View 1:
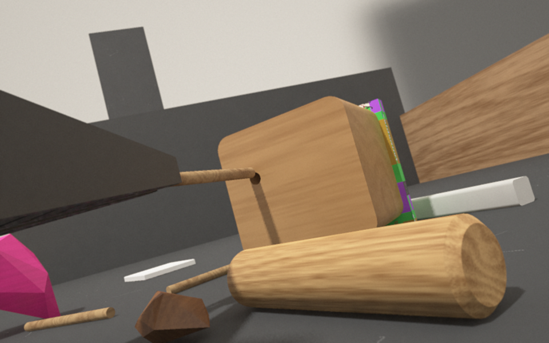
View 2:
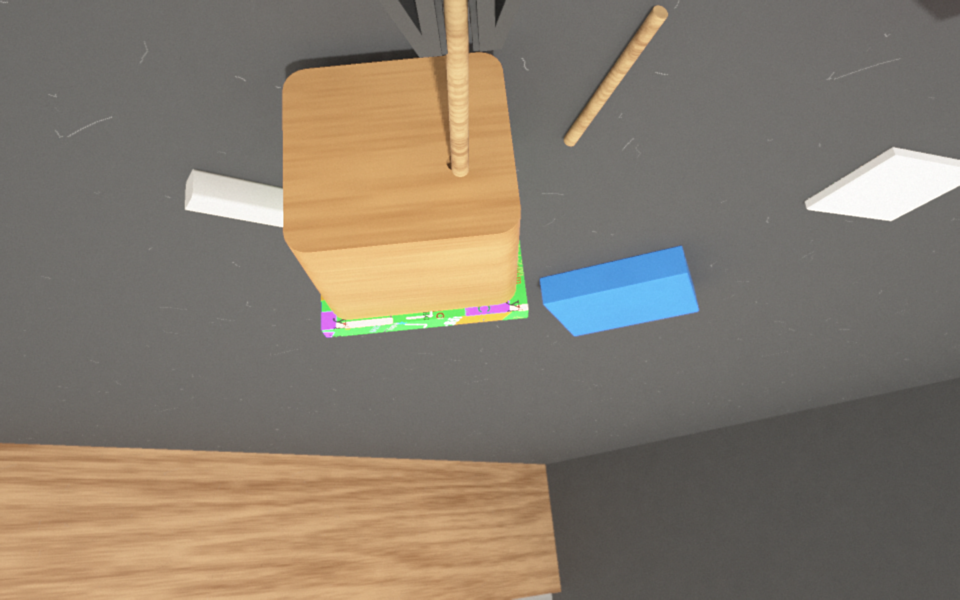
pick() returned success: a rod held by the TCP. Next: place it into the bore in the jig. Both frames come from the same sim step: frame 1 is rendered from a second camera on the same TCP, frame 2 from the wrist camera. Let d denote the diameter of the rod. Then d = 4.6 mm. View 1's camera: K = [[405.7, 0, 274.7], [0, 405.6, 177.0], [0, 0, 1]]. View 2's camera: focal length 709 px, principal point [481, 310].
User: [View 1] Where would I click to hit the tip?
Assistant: [250, 172]

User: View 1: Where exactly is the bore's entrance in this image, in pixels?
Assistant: [255, 178]

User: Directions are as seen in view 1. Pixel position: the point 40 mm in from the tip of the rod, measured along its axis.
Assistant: [188, 178]

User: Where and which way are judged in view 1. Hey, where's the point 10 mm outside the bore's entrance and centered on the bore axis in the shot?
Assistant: [243, 179]

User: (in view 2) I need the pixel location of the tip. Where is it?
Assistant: [460, 169]

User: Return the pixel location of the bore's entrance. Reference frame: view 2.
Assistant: [456, 162]

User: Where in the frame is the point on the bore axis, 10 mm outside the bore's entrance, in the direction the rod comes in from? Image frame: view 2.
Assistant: [454, 141]

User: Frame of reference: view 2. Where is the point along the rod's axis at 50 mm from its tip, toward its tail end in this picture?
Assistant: [456, 39]

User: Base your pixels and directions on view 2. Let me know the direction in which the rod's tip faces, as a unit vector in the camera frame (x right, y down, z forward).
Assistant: [-0.01, 0.34, 0.94]

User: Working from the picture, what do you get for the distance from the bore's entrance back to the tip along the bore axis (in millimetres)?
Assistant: 1.2 mm

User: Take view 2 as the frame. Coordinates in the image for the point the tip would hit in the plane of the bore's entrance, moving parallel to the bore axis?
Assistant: [460, 171]

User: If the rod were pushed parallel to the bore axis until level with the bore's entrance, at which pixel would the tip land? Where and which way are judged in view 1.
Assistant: [252, 172]

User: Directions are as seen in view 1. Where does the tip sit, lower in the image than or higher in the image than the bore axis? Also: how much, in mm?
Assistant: Higher, 2.7 mm

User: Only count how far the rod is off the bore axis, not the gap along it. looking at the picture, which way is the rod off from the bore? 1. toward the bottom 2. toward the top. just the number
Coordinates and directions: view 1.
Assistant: 2

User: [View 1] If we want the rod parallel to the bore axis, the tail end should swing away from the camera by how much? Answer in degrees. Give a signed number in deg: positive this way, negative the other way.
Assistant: -2

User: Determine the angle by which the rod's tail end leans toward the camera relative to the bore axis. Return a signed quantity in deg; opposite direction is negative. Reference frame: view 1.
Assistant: -2

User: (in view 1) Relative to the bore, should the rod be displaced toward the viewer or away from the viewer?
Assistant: Toward the viewer

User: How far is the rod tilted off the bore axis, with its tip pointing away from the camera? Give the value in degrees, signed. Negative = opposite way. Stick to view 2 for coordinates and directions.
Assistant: 0

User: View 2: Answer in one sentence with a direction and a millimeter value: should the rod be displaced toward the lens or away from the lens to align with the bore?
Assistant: It should be displaced 2.9 mm away from the lens.

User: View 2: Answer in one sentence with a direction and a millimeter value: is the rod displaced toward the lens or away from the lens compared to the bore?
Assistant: It is displaced 2.9 mm toward the lens.

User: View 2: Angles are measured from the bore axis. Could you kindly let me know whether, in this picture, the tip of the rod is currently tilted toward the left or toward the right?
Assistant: The tip is tilted toward the left.

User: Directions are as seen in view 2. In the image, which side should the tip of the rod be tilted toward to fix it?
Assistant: Right
